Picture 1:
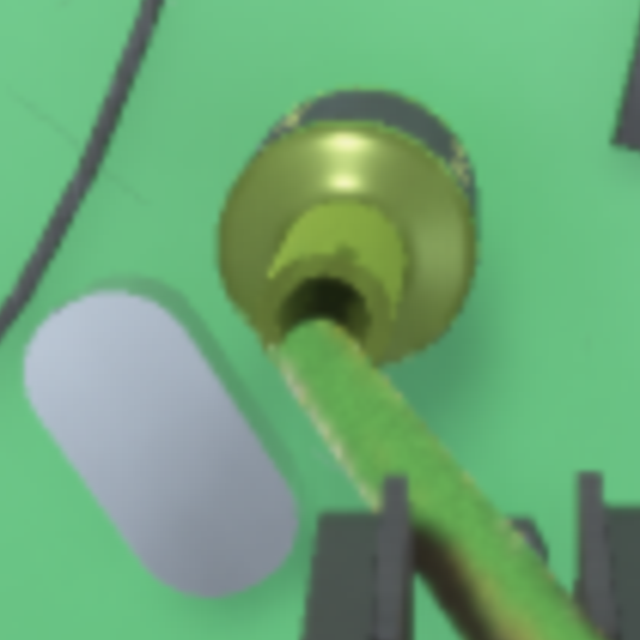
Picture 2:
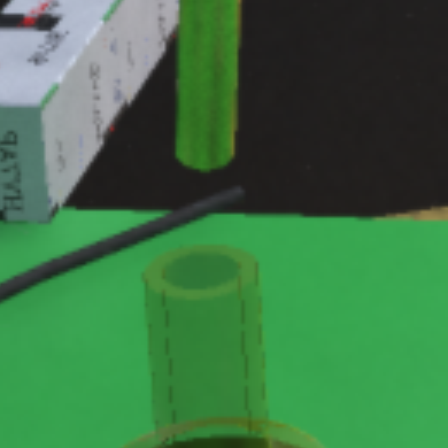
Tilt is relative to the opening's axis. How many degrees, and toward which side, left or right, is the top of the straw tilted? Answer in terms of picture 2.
4 degrees, right
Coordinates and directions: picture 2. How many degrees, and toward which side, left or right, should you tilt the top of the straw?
4 degrees, left
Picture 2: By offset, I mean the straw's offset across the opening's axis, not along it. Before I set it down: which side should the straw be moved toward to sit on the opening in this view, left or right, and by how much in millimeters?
Left, 2 millimeters
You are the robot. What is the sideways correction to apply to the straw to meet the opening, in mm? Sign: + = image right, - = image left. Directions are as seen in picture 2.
-2 mm
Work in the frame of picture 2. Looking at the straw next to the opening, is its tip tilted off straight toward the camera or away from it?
Its tip is tilted off away from the camera.
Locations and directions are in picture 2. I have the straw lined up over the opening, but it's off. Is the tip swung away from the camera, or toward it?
Away from the camera.
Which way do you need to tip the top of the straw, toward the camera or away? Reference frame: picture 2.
away
